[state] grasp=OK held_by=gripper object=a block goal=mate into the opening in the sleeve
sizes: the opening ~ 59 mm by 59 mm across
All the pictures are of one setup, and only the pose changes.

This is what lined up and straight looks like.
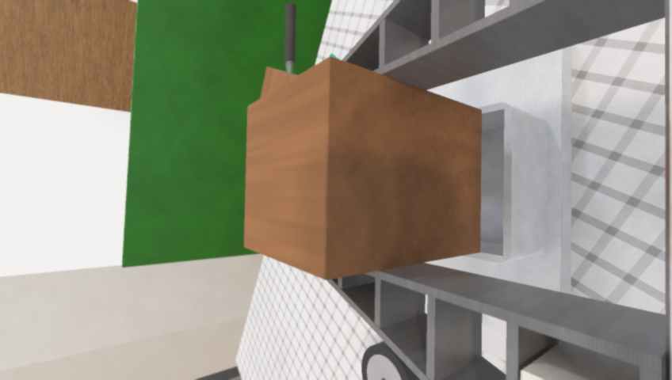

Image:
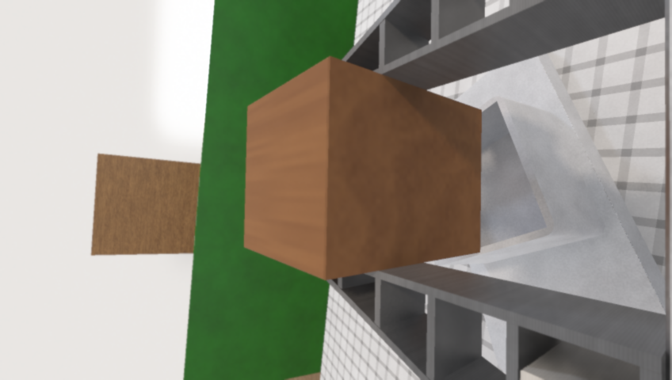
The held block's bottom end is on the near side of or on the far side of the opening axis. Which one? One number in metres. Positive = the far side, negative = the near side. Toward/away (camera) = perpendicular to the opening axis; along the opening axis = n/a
0.000
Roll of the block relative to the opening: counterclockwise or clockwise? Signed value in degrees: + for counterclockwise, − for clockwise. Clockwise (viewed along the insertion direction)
-22.7
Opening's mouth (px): [464, 187]
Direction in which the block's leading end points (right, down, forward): [0.80, 0.03, 0.60]

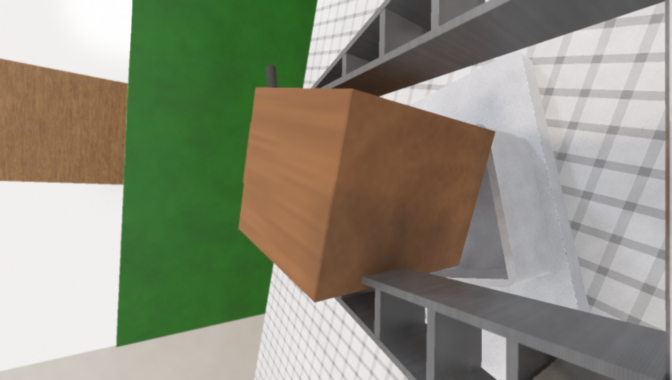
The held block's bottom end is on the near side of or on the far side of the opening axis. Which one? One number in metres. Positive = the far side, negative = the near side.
+0.001
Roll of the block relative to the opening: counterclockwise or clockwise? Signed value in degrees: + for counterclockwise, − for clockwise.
-26.4
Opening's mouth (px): [430, 212]
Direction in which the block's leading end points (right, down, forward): [0.78, 0.02, 0.63]

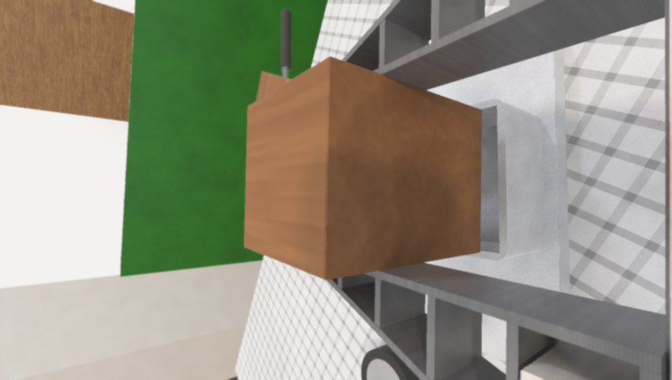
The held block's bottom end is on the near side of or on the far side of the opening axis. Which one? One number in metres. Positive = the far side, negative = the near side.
-0.001
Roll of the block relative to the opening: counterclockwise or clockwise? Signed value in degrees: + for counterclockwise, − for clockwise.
-1.5
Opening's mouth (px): [434, 182]
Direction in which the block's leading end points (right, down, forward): [0.80, 0.03, 0.60]

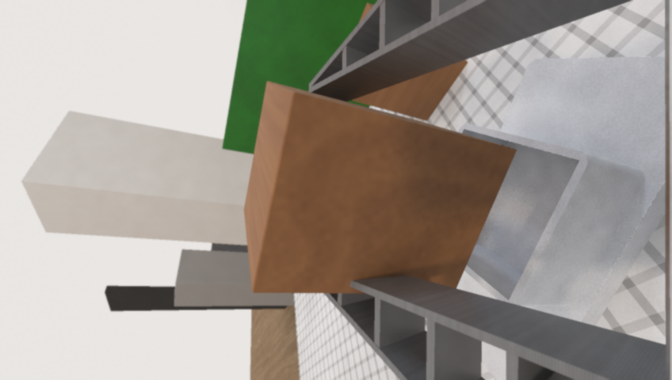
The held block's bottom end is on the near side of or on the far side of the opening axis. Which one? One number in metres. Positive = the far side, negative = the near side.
-0.002
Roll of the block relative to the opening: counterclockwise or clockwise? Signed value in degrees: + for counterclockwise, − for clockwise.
0.0
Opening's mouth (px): [483, 204]
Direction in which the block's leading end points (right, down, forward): [0.92, 0.13, 0.37]

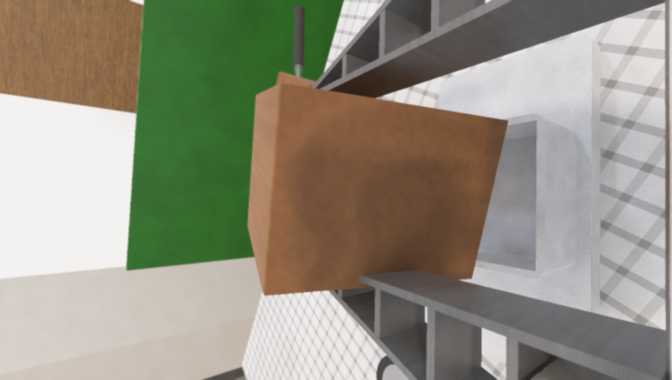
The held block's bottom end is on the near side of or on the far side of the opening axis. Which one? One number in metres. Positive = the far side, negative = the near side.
-0.002
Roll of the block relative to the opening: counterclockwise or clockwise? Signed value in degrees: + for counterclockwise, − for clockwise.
-14.3
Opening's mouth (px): [465, 194]
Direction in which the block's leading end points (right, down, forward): [0.93, 0.04, 0.36]

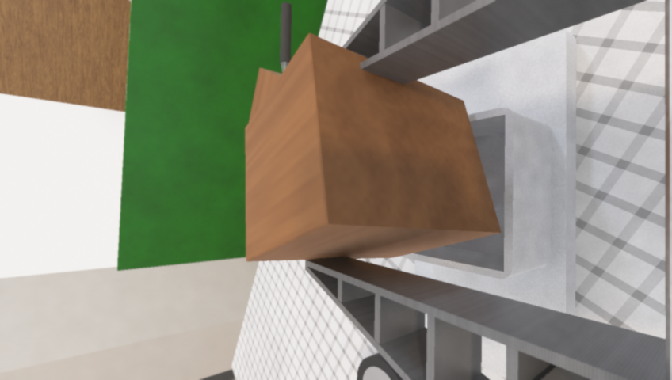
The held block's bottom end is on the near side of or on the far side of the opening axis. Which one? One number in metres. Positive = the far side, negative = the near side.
+0.002
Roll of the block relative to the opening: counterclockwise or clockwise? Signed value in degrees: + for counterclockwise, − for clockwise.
+18.9
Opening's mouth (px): [436, 192]
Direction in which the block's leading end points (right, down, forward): [0.83, 0.10, 0.55]

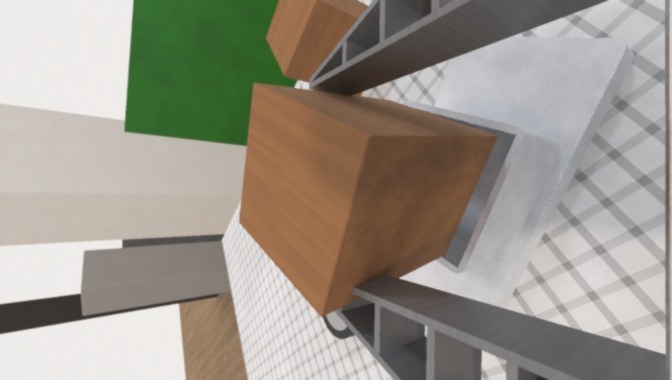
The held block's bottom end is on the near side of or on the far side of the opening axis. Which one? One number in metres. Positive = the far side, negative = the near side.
+0.002
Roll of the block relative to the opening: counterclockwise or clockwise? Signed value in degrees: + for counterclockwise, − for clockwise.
-3.4
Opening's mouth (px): [428, 179]
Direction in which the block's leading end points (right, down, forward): [0.74, -0.12, 0.66]
